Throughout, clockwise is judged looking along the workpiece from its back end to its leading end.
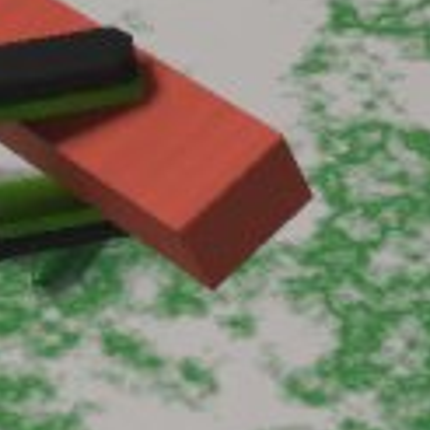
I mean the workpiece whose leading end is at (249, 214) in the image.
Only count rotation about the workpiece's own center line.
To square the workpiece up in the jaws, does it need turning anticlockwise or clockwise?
anticlockwise
